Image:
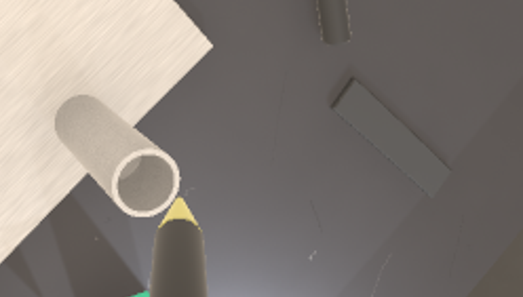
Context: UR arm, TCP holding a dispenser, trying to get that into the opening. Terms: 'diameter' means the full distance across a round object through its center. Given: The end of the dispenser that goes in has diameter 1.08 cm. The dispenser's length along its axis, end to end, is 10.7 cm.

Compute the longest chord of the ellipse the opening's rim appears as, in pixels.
60
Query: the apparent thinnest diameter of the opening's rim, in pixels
54
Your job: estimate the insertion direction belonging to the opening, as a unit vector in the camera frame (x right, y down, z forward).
[-0.37, -0.32, 0.87]
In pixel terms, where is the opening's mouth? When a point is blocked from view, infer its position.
(146, 183)
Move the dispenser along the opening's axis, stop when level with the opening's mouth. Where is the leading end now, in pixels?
(163, 186)
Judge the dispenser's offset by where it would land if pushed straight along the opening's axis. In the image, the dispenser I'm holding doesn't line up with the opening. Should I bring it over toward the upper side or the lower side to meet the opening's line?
upper
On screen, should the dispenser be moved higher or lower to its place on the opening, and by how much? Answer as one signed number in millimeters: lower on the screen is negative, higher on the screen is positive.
+1.6 mm
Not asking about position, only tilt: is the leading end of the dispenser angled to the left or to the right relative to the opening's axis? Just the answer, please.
right
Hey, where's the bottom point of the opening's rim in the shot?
(146, 211)
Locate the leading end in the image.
(179, 201)
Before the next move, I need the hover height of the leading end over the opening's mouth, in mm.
11.8
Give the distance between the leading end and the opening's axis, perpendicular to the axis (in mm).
5.0
